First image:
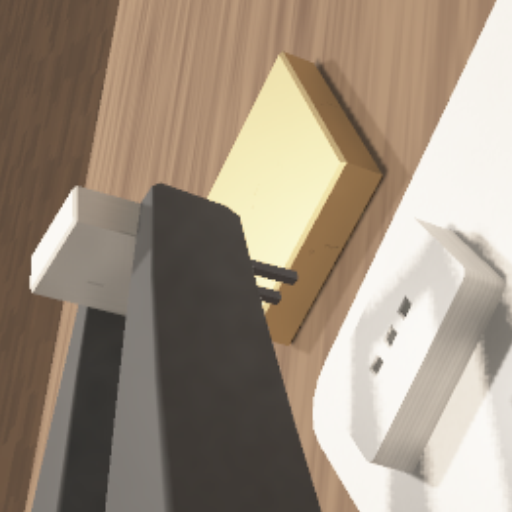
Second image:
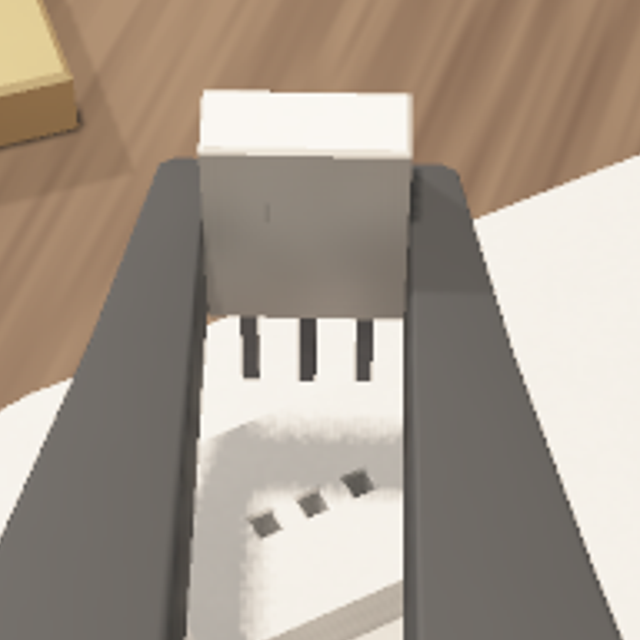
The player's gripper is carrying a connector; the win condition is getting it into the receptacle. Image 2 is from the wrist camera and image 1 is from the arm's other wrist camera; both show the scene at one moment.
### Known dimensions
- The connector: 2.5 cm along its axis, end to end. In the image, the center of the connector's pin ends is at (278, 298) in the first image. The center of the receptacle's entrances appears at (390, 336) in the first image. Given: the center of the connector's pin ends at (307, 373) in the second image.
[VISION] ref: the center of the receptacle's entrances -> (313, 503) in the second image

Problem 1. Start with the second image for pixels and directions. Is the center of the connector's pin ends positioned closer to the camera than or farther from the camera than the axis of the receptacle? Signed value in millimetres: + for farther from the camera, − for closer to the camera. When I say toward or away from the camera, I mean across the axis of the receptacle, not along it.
1
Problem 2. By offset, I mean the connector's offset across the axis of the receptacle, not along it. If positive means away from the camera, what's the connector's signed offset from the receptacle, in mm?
+1 mm
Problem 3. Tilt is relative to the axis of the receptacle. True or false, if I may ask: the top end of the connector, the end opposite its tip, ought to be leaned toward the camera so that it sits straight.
False
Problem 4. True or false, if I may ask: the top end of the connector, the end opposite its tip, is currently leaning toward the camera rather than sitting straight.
True
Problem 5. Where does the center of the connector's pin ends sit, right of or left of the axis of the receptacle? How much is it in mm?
0 mm
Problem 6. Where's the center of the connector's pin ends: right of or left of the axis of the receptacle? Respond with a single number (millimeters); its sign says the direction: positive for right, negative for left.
0
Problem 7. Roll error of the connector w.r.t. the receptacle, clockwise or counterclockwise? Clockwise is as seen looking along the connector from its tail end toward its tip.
clockwise
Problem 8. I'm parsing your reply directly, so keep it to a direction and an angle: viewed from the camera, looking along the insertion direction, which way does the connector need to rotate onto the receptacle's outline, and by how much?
counterclockwise 28.6°
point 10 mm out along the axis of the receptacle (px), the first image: (307, 310)
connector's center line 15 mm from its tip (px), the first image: (145, 263)
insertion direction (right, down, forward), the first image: [0.90, 0.29, 0.33]
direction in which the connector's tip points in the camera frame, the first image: [0.90, 0.25, 0.36]
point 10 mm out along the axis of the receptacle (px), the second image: (314, 414)
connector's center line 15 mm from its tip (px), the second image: (306, 229)
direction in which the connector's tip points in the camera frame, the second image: [-0.01, 0.62, 0.78]
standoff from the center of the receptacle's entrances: 13 mm
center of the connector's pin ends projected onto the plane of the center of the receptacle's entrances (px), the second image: (306, 491)
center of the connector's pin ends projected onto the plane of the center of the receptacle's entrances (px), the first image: (387, 332)
